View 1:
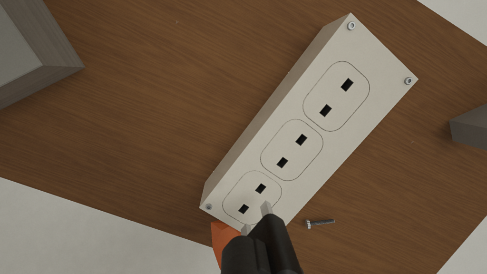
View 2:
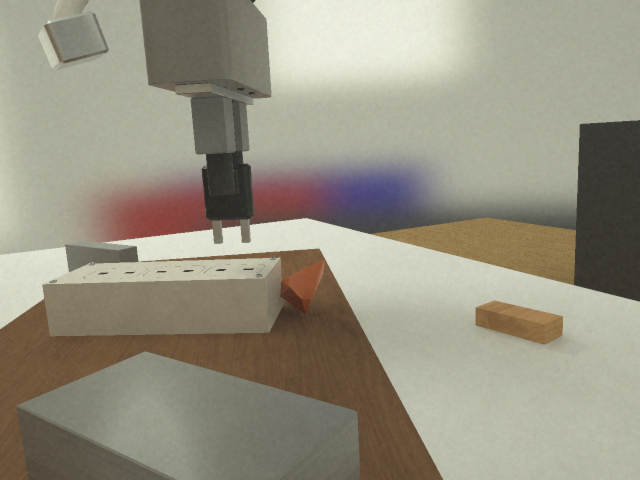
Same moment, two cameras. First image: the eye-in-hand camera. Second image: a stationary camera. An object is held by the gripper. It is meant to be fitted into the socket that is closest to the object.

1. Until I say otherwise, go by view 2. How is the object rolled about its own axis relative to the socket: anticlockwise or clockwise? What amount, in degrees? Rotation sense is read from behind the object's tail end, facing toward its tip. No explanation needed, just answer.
0.0°
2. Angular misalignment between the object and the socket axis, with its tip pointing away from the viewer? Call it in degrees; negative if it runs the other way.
0.0
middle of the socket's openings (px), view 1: (252, 198)
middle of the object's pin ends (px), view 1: (255, 216)
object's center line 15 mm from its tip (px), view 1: (257, 231)
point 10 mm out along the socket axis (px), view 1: (253, 206)
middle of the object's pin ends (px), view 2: (232, 243)
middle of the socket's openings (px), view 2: (234, 269)
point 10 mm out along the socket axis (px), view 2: (233, 257)
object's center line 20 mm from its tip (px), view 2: (230, 217)
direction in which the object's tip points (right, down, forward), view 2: [0.05, 0.98, 0.18]
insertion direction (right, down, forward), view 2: [0.05, 0.98, 0.18]
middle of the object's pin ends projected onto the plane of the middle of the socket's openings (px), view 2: (234, 269)
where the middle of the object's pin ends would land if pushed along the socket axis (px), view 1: (252, 199)
